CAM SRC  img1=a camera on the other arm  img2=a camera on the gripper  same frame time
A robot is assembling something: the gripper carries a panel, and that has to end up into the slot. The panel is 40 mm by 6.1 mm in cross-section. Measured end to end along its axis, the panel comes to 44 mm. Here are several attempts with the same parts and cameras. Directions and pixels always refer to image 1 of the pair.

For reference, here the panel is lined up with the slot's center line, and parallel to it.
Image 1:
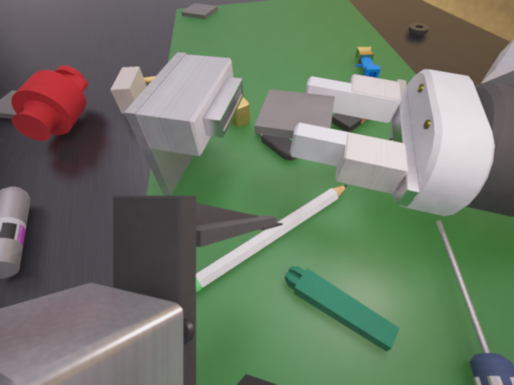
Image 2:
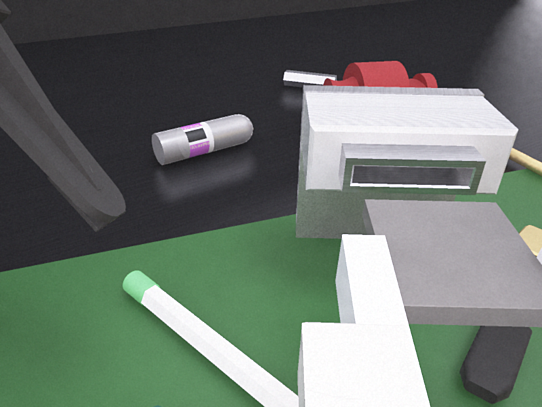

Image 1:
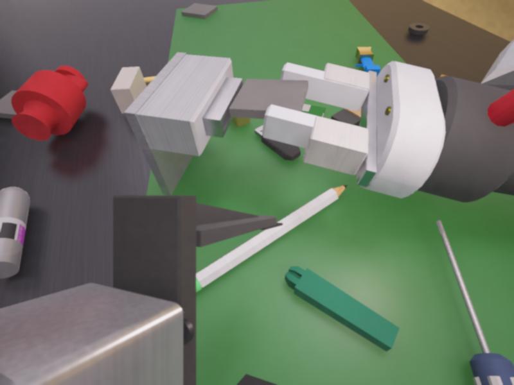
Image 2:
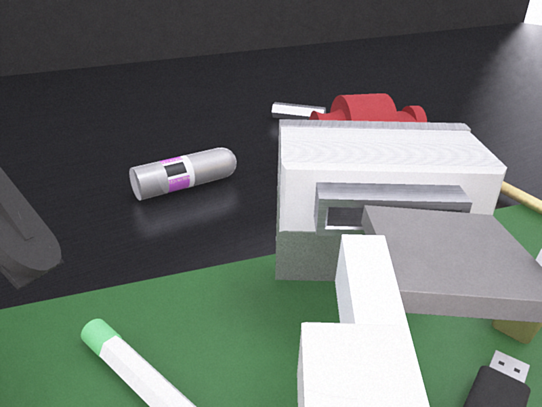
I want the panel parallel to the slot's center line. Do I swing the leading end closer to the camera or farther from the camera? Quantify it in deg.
Closer, 2 degrees
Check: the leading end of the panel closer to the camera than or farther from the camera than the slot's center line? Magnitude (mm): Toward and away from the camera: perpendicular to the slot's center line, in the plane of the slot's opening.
Farther, 7.6 mm
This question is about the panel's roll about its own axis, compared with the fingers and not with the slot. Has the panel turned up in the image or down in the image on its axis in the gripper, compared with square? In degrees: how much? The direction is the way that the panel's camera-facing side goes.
Up, 3 degrees
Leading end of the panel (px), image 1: (238, 96)
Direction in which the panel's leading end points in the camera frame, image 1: [-0.96, -0.12, 0.25]

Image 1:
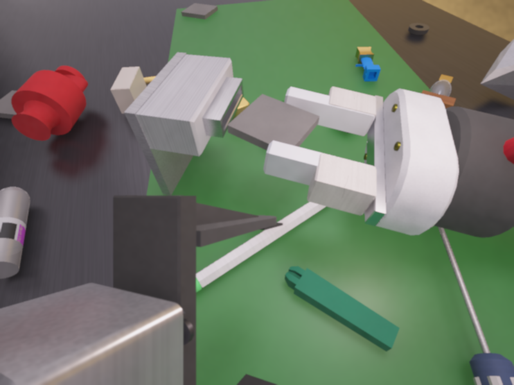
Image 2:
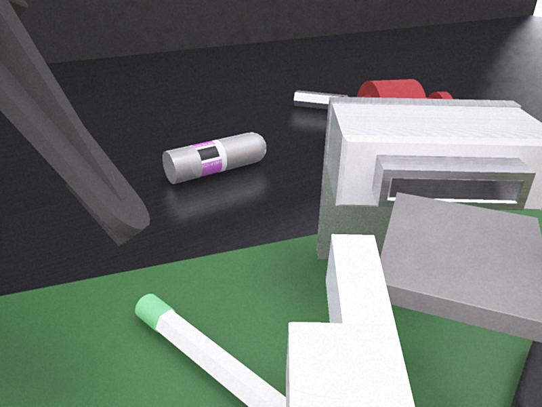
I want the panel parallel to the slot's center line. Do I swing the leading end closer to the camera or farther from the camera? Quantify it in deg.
Closer, 14 degrees
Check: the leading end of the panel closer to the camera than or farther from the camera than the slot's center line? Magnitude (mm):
Farther, 1.9 mm
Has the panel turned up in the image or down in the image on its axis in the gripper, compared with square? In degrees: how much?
0 degrees
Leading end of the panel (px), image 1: (245, 112)
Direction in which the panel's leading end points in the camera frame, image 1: [-0.83, -0.44, 0.34]

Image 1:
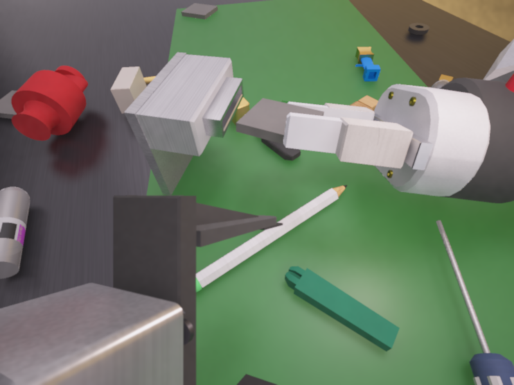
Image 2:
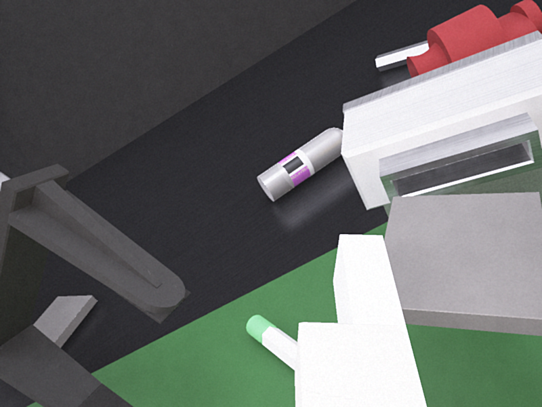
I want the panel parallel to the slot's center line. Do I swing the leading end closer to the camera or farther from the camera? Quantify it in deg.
Closer, 8 degrees
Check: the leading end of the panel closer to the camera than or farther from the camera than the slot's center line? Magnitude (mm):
Farther, 0.4 mm
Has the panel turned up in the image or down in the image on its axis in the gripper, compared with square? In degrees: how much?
Down, 19 degrees
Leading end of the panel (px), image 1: (250, 113)
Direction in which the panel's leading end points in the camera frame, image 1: [-0.91, -0.30, 0.30]
